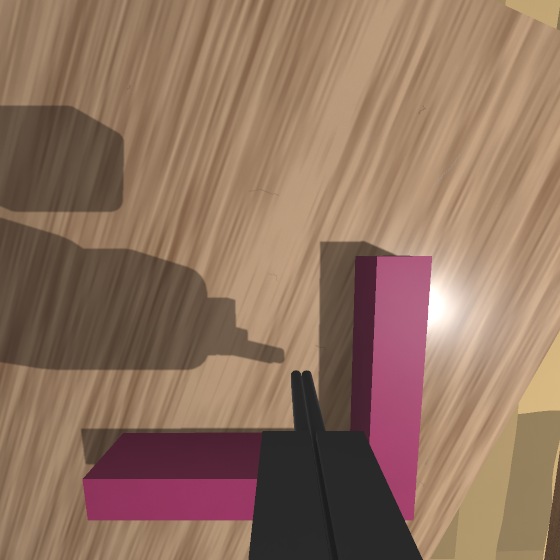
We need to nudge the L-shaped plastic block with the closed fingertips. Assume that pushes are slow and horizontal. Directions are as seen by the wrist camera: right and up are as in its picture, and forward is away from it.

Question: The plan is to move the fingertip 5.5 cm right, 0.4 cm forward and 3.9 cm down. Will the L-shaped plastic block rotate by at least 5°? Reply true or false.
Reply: true

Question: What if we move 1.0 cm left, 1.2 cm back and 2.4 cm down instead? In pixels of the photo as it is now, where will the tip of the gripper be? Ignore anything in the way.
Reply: (281, 440)
